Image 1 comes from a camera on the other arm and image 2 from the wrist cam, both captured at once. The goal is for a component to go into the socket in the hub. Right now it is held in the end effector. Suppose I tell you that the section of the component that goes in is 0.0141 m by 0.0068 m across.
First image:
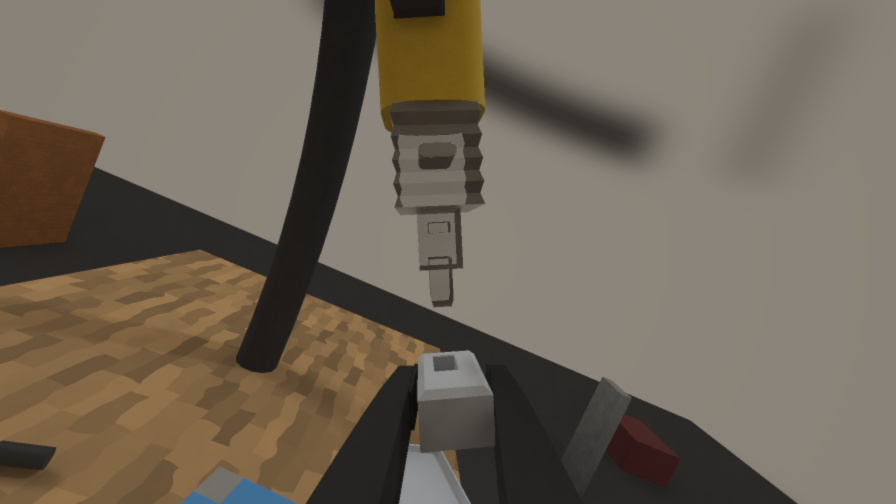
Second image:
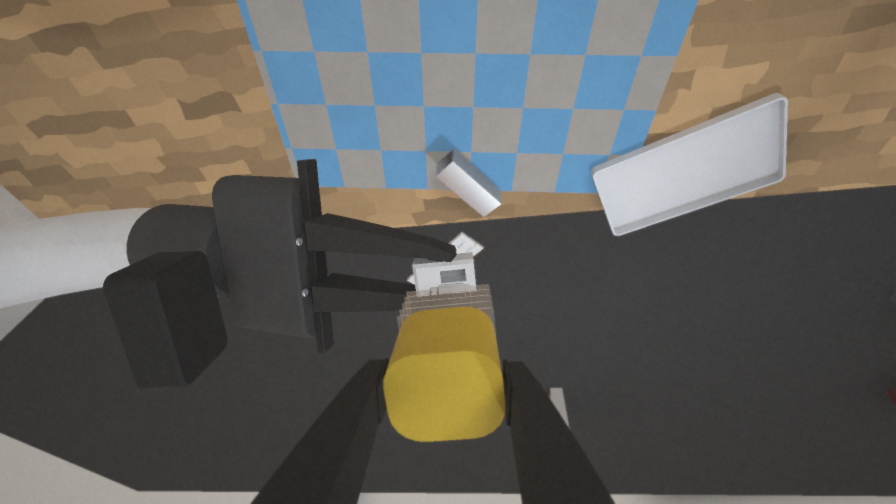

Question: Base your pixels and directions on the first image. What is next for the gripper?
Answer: It's lined up and straight, so guide it straight in.
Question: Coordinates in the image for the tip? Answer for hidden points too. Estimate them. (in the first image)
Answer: (441, 303)
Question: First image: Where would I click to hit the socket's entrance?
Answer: (444, 362)
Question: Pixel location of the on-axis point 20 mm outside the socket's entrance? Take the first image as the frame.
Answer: (441, 301)
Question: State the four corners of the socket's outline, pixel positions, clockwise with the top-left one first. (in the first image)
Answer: (432, 356), (453, 354), (458, 369), (434, 371)
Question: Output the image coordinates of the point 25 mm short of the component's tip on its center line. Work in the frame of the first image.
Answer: (437, 226)
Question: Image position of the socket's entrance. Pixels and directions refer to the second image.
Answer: (452, 276)
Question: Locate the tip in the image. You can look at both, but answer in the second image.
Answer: (452, 288)
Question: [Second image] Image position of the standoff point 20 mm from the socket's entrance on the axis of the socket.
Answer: (452, 289)
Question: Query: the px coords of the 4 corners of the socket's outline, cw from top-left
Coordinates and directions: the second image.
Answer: (439, 271), (464, 269), (466, 281), (441, 283)
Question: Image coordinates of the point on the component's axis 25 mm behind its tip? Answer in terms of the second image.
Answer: (450, 308)
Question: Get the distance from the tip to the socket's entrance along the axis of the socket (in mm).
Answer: 19.3
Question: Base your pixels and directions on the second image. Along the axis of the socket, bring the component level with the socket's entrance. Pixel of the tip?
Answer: (452, 276)
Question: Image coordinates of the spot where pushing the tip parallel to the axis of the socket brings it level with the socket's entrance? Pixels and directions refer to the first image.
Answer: (444, 362)
